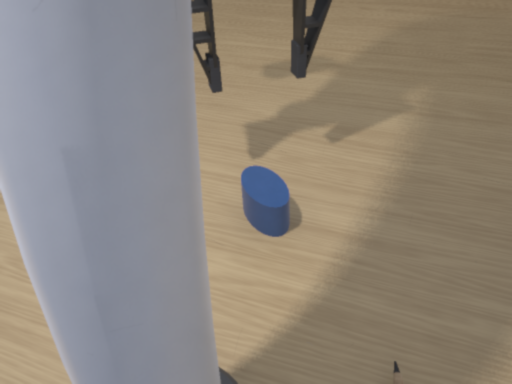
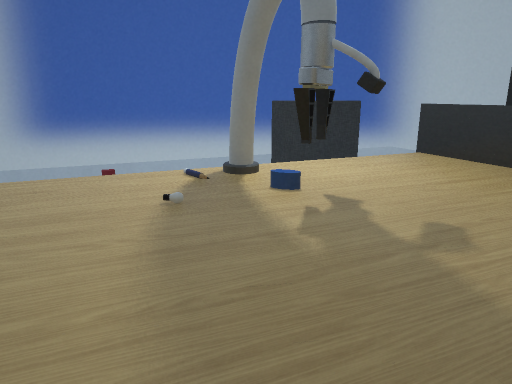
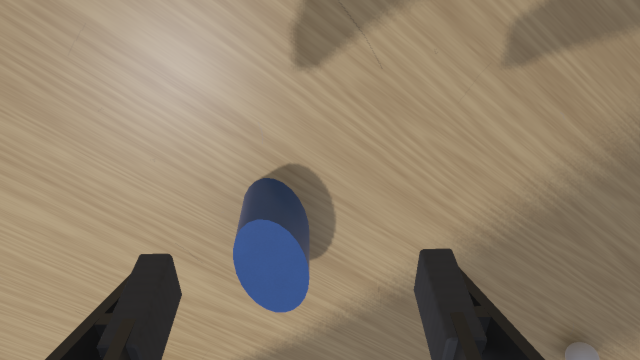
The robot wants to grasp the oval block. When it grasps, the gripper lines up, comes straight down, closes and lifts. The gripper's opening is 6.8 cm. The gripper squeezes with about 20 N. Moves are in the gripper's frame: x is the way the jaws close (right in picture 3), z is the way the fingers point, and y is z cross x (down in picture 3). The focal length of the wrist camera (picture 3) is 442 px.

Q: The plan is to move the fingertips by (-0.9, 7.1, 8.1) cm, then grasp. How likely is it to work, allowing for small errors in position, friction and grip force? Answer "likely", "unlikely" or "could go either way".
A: likely

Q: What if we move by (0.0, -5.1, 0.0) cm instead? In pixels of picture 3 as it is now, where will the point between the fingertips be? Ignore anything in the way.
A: (289, 109)

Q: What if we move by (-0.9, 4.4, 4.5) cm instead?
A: (283, 270)

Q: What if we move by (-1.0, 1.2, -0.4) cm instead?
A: (265, 310)

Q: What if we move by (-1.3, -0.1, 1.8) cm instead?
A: (256, 230)

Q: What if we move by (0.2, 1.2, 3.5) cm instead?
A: (305, 226)

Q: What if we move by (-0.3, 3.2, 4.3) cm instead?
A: (296, 252)

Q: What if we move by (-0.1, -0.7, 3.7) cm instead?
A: (296, 179)
